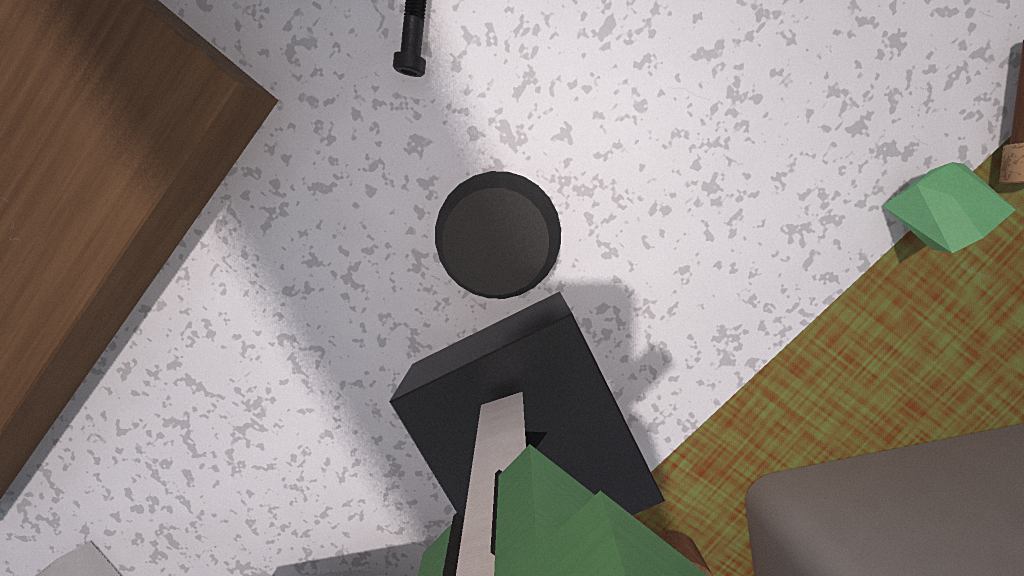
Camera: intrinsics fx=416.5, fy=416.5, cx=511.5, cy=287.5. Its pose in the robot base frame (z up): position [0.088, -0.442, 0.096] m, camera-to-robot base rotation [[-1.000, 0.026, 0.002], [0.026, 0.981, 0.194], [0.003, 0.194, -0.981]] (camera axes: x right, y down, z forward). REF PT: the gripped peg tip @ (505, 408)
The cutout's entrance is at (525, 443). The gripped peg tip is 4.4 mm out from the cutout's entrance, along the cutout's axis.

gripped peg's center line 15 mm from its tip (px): (505, 439)
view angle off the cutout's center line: 32°
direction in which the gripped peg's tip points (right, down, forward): [0.00, -0.19, 0.98]
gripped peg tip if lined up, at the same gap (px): (525, 452)
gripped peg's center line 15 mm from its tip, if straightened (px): (505, 439)
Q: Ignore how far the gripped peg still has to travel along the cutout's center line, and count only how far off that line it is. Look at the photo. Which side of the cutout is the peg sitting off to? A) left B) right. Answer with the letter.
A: A
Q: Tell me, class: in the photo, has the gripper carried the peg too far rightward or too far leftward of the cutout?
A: It has carried it too far leftward.
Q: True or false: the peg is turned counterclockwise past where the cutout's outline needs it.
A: True
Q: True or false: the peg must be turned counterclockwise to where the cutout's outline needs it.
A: False
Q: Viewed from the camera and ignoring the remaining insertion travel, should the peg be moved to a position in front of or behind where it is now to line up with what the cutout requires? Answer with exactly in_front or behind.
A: behind
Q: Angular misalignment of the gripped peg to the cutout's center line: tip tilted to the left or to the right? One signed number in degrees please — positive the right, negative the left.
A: 0
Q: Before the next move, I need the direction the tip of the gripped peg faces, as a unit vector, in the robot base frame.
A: [0.00, 0.00, -1.00]
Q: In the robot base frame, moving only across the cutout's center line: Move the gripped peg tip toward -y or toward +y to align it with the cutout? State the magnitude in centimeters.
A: 1.3 cm +y
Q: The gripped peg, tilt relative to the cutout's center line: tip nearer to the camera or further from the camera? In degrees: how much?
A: 0°
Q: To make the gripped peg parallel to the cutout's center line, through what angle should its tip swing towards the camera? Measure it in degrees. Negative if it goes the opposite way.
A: 0
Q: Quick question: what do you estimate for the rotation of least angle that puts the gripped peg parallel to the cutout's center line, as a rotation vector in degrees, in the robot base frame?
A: [0, 0, 0]
